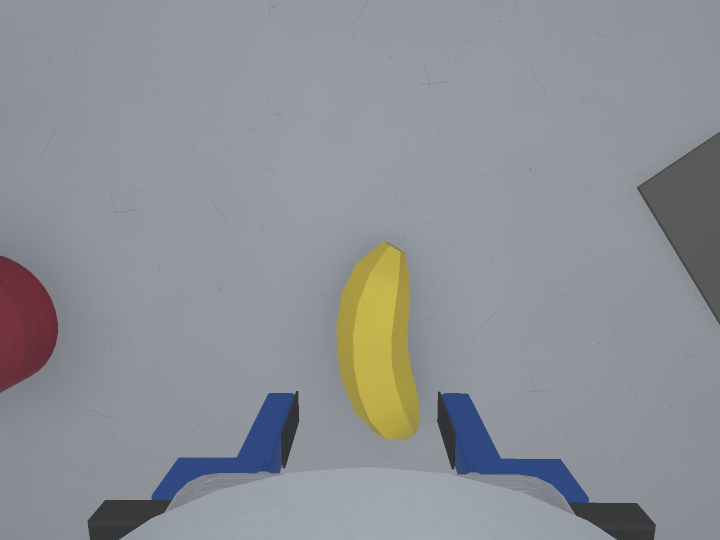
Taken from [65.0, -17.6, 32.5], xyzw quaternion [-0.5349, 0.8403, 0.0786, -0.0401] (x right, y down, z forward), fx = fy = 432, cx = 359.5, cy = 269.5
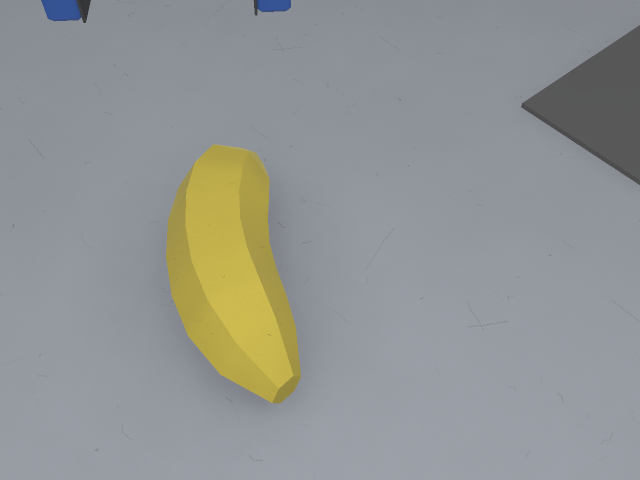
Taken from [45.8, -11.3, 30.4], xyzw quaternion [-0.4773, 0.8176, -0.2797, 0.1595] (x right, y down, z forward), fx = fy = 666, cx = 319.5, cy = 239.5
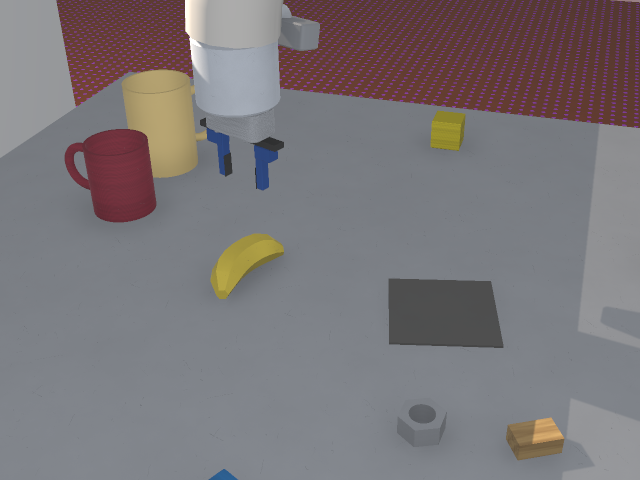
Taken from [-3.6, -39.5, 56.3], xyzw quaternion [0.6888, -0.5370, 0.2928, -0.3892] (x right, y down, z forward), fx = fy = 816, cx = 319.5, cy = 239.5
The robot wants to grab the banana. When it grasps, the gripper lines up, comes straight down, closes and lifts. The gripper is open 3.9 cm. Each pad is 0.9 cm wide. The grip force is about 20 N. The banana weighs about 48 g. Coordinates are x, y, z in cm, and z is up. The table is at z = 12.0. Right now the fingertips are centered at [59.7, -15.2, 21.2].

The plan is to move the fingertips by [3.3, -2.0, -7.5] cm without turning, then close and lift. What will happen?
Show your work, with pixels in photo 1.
Open fingertips: [332, 241] and [422, 241]
Their height above the table: 1.7 cm
Way in: clear.
Between the pads: nothing. They close 0.4 cm to the side of it.
Answer: The fingers miss it, and close on air.

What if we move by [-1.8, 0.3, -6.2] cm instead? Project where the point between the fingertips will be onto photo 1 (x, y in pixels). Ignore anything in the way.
[378, 373]

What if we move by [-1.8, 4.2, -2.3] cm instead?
[279, 464]

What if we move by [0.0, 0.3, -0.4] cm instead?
[358, 404]

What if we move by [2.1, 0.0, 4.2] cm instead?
[319, 421]

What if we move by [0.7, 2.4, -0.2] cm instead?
[281, 416]

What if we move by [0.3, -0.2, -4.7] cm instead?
[369, 338]

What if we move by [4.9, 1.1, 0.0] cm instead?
[254, 266]
